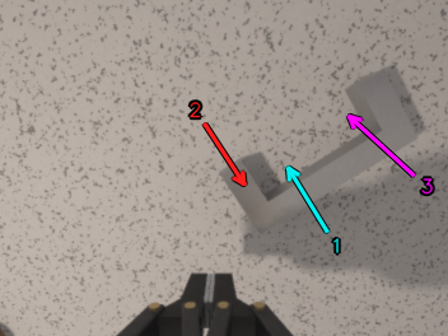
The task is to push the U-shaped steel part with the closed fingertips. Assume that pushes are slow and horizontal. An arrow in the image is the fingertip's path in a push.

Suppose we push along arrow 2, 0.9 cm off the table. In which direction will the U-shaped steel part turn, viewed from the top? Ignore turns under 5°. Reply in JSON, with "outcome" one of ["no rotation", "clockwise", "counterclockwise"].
{"outcome": "counterclockwise"}
